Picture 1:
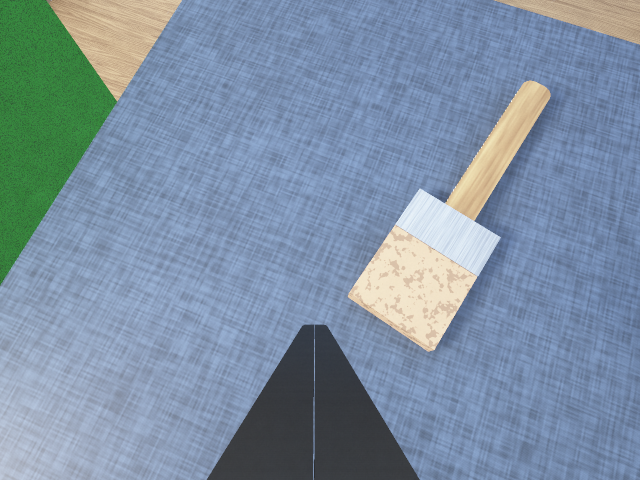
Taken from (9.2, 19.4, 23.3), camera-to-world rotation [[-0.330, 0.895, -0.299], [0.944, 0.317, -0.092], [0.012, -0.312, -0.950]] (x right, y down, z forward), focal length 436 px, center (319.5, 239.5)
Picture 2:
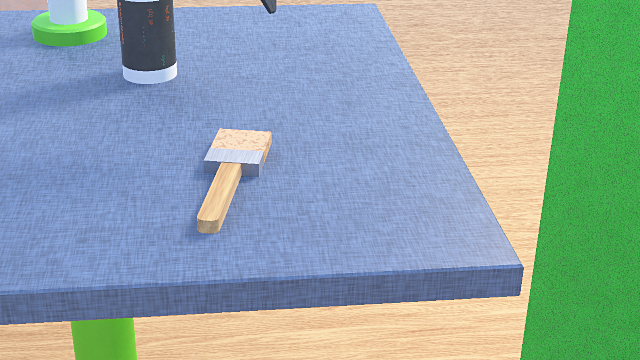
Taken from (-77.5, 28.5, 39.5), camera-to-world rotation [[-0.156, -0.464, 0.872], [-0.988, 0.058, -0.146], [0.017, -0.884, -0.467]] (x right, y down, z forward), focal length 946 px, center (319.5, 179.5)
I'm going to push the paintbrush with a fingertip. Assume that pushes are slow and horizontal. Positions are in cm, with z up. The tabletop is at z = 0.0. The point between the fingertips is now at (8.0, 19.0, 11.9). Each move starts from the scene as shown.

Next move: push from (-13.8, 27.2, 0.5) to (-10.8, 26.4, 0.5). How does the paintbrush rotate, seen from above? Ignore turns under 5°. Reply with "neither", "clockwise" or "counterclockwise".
neither

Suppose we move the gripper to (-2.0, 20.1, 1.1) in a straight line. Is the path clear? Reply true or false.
true

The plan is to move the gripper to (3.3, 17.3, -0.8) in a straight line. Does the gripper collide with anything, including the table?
Yes.

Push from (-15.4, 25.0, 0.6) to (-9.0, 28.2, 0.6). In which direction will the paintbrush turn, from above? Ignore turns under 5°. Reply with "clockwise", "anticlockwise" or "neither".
clockwise

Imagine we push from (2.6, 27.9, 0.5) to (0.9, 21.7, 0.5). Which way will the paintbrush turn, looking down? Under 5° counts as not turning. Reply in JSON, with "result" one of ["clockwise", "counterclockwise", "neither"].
{"result": "clockwise"}

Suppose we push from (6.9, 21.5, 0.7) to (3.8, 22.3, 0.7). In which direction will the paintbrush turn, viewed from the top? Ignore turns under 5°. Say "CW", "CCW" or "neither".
neither

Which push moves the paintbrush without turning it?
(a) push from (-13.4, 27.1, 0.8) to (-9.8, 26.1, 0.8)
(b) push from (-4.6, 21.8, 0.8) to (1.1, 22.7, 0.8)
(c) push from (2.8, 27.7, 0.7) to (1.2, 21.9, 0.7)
(a)

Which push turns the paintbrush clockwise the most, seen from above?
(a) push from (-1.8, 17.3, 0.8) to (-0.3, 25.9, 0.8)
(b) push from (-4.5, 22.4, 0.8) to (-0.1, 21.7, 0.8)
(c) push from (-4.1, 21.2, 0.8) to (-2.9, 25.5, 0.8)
(c)

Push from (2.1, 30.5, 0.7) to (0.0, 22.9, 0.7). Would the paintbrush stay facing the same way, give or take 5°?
No
